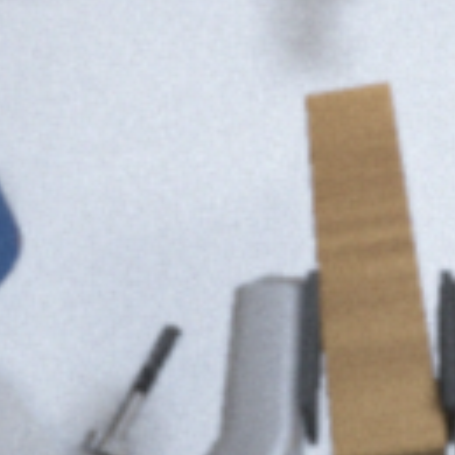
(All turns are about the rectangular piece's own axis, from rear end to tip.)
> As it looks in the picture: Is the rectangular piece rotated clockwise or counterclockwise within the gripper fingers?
Counterclockwise

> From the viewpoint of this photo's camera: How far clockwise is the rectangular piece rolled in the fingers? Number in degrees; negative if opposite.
-7

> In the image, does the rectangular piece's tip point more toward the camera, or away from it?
Away

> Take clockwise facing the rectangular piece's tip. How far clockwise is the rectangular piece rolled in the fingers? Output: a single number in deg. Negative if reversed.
7
